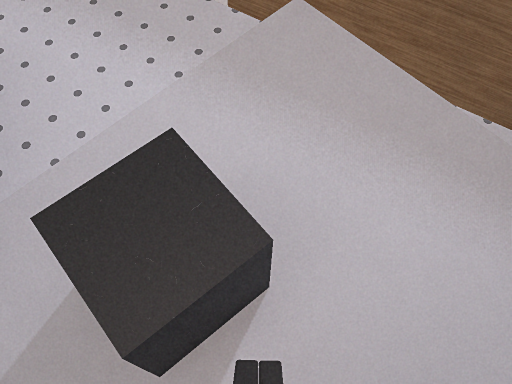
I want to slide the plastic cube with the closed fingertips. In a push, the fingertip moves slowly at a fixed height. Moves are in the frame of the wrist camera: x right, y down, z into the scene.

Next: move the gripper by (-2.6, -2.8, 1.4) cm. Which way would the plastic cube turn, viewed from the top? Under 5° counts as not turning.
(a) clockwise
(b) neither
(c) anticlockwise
b

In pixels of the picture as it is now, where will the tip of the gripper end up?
(194, 296)

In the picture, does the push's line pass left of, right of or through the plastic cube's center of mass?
Through it
